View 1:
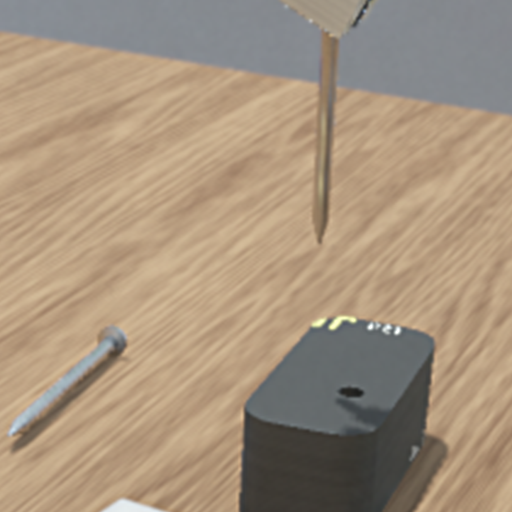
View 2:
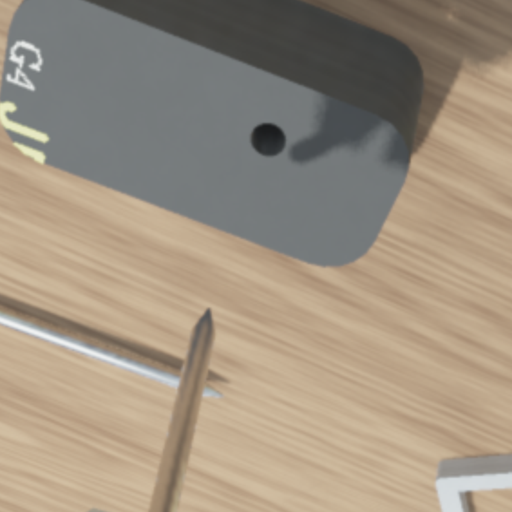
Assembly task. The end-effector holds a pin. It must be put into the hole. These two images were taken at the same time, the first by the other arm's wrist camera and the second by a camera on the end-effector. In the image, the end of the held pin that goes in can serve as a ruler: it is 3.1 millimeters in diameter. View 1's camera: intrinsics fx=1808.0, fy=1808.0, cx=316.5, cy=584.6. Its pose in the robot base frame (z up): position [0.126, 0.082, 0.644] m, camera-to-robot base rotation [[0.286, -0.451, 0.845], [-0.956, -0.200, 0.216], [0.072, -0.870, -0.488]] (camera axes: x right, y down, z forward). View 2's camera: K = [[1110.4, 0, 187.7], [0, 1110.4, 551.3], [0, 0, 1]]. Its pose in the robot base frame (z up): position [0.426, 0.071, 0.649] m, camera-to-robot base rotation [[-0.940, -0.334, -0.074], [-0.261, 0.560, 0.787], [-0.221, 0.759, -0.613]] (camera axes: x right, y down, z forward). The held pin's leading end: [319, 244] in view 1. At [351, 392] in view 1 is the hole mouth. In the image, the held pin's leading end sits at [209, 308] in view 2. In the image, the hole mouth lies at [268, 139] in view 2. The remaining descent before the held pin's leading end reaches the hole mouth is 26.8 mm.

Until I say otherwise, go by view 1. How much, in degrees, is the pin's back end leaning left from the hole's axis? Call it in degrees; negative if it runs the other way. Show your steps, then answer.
Tip at [319, 244]
30 mm back along its center line: [328, 77]
If it were straight, that would be at [332, 74]
The difference has a component of 3.7 px left
At about 5.93 px/mm, that's 3.7 / 5.93 = 0.6 mm
Its back end leans asin(0.6 / 30) = 1° that way, so its tip points right
Final answer: 1
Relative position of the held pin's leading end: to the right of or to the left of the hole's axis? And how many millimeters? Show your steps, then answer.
Tip at [319, 244], hole at [351, 392]
Gap along the axis ≈ 26.8 mm
Pushed straight in, it lands at [308, 384]
Its miss has a component of 42.9 px left
Scale that way ≈ 5.43 px/mm
Offset = 42.9 / 5.43 = 7.9 mm
Final answer: left, 7.9 mm
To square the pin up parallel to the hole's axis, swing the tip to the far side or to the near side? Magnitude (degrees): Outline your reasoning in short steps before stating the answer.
Tip at [319, 244]
30 mm back along its center line: [328, 77]
If it were straight, that would be at [332, 74]
The difference has a component of 2.8 px to the near side
At about 1.44 px/mm, that's 2.8 / 1.44 = 1.9 mm
Its back end leans asin(1.9 / 30) = 4° that way, so its tip points to the far side
Final answer: near side, 4 degrees
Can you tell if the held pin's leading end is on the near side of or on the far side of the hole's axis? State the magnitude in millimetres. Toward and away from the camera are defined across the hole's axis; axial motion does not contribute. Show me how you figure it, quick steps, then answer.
View 1: tip at [319, 244], hole at [351, 392]
View 2: tip at [209, 308], hole at [268, 139]
Let g be the gap along the axis, d the offset away from view 1's camera, and s the offset to the right in view 1
s ≈ -7.9 mm
In view 1 it looks 25.4 mm out along the axis: 0.92 g + 0.39 d + 0.01 s = 25.4
In view 2 it looks -0.3 mm across the axis (right is positive): -0.98 d - 0.22 s = -0.3
Solving: g = 26.8 mm, d = 2.1 mm
Final answer: far side, 2.1 mm
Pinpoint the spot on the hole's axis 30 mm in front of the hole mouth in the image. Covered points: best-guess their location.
[365, 234]
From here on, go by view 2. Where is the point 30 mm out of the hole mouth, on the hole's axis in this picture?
[223, 275]
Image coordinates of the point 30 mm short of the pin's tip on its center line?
[168, 487]
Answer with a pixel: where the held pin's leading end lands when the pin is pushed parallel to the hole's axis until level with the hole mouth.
[249, 189]
